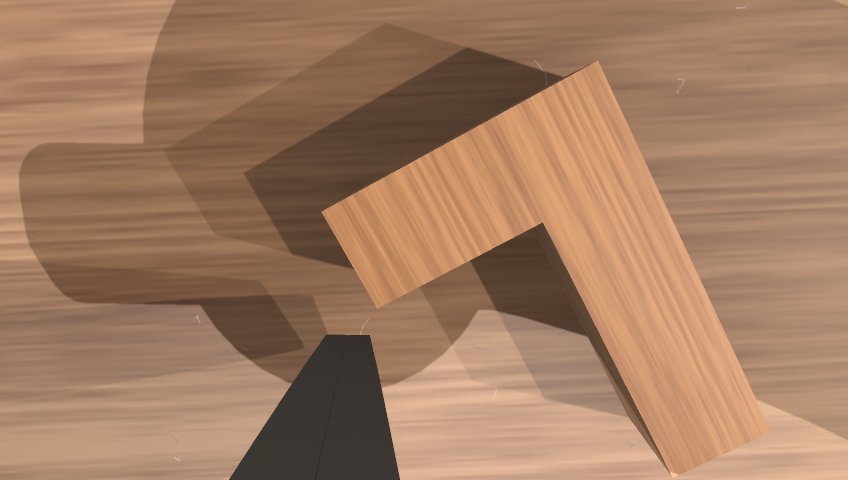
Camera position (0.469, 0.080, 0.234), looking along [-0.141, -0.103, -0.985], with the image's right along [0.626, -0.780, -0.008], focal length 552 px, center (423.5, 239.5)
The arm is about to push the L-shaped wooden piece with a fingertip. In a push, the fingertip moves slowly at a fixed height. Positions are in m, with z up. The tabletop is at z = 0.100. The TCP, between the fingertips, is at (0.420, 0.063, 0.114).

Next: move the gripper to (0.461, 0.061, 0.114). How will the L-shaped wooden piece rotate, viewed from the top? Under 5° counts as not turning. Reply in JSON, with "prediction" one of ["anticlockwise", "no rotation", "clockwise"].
{"prediction": "clockwise"}
